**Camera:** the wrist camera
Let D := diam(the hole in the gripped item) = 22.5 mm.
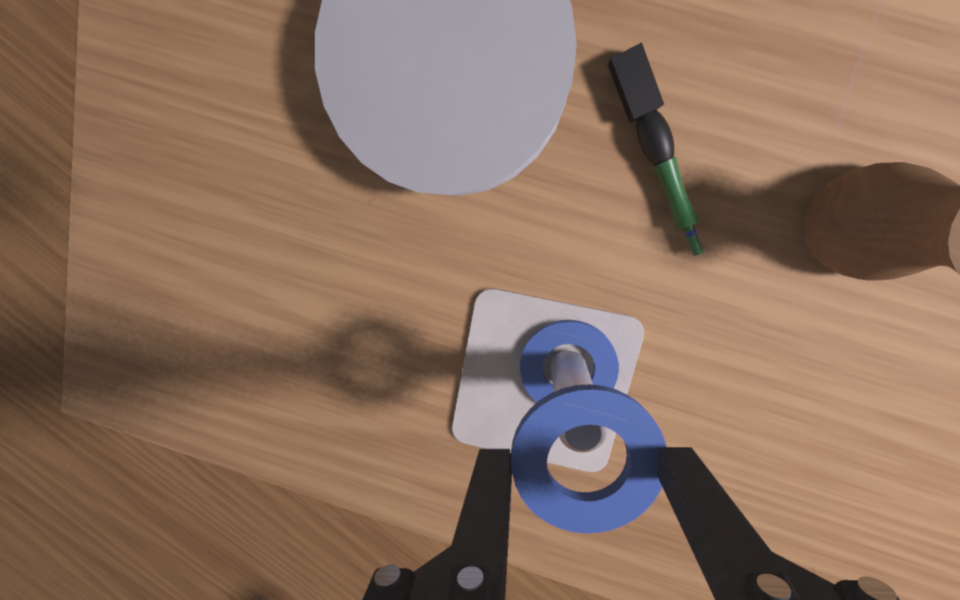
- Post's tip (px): [583, 434]
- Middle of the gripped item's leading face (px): [585, 455]
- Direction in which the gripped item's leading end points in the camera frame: [0.04, -0.16, 0.99]
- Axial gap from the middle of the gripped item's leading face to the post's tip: 13.2 mm
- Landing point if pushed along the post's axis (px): [580, 430]
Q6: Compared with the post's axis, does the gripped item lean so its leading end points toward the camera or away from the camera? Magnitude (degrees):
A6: 2° away
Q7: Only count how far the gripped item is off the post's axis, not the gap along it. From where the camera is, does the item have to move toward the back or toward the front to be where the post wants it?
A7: back
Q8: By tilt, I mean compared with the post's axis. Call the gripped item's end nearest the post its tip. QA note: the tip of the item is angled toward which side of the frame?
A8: Left
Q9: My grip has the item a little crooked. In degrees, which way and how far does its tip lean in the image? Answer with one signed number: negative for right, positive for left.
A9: 5°
